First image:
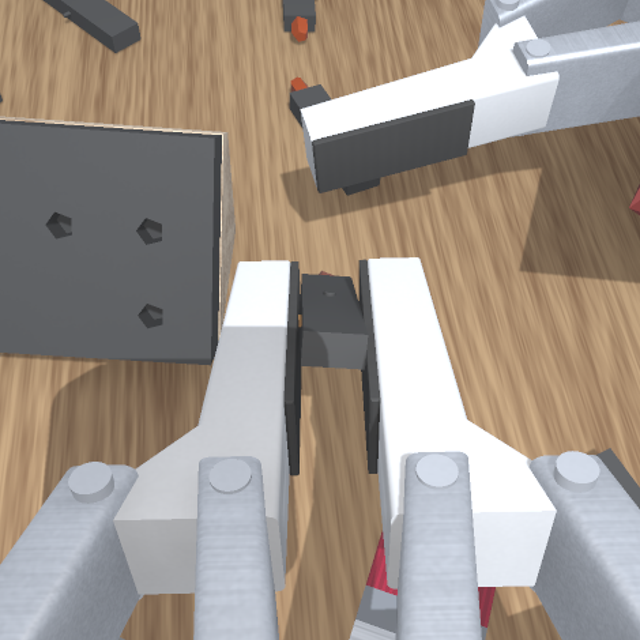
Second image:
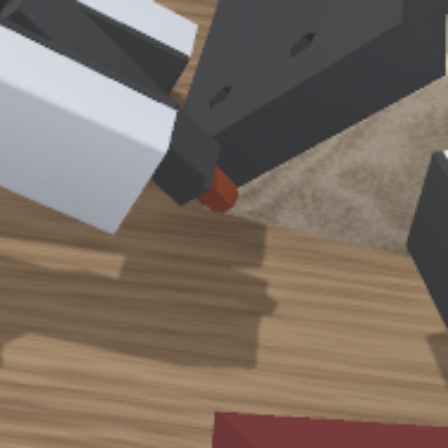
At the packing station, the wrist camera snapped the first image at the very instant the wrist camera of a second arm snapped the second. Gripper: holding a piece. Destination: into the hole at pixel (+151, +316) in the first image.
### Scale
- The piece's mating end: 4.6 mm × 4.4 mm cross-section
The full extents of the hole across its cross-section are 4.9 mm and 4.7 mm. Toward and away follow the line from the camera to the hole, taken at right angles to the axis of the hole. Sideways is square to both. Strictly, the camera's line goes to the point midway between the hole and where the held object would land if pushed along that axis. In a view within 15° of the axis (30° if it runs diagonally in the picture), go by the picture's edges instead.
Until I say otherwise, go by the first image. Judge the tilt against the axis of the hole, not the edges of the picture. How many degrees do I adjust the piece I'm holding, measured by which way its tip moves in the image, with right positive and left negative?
1.8°

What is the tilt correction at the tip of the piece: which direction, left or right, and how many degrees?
Right, 1.8°

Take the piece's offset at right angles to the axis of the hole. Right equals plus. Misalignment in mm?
26.8 mm

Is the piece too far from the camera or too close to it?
Too close to the camera, by 19.7 mm.

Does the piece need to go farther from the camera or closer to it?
Farther from the camera, by 19.7 mm.

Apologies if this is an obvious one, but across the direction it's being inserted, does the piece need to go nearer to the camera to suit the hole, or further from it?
further
